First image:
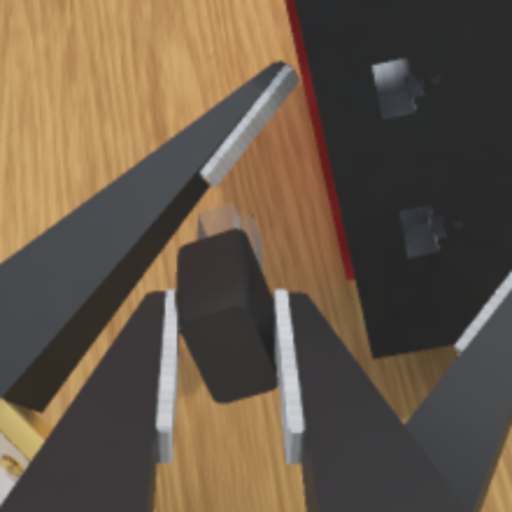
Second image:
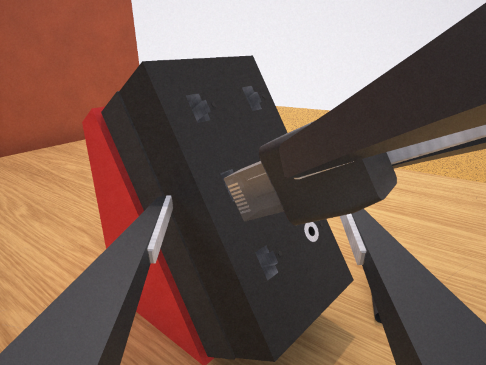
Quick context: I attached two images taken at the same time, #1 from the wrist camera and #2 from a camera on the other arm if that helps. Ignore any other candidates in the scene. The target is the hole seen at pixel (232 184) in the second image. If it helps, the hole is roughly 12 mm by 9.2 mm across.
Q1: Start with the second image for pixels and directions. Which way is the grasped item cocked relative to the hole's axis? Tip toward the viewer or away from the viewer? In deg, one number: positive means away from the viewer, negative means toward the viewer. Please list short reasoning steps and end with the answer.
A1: Tip at (241, 195)
10 mm back along its center line: (270, 185)
If it were straight, that would be at (268, 183)
The difference has a component of 1.1 px away from the viewer
At about 2.97 px/mm, that's 1.1 / 2.97 = 0.4 mm
Its back end leans asin(0.4 / 10) = 2° that way, so its tip points toward the viewer
So: -2
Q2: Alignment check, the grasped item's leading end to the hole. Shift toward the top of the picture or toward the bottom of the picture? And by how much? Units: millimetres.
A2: 4.0 mm up
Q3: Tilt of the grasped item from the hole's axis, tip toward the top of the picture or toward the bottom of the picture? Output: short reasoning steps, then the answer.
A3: Tip at (241, 195)
10 mm back along its center line: (270, 185)
If it were straight, that would be at (268, 183)
The difference has a component of 2.8 px toward the bottom of the picture
At about 4.38 px/mm, that's 2.8 / 4.38 = 0.6 mm
Its back end leans asin(0.6 / 10) = 3° that way, so its tip points toward the top of the picture
So: Up
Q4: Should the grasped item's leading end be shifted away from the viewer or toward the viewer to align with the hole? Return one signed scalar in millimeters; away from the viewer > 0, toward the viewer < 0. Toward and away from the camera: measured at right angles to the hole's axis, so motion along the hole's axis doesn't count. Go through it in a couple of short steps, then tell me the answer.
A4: The second image: tip at (241, 195), hole at (232, 184)
The first image: tip at (226, 234), hole at (394, 89)
Let g be the gap along the axis, d the offset away from the second image's camera, and s the offset downward in the second image
s ≈ 4.0 mm
In the second image it looks 0.9 mm out along the axis: 0.67 g + 0.74 d - 0.02 s = 0.9
In the first image it looks -35.8 mm across the axis (right is positive): 0.99 d - 0.17 s = -35.8
Solving: g = 40.6 mm, d = -35.5 mm
So: 35.5
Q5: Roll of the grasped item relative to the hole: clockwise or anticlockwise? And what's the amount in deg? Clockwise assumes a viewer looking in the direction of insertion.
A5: 6° anticlockwise
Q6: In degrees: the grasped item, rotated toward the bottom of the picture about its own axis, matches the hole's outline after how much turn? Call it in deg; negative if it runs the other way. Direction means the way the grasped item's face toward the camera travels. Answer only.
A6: -6
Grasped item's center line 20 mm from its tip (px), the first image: (228, 297)
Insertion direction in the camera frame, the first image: [0.07, -0.47, 0.88]
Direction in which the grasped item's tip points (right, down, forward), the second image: [-0.67, 0.25, 0.70]
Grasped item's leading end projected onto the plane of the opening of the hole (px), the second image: (164, 228)
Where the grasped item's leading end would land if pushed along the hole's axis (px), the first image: (234, 148)
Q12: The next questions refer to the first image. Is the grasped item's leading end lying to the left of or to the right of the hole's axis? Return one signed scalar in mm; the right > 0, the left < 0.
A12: -35.0
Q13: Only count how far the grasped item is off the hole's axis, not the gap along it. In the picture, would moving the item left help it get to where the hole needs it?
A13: No
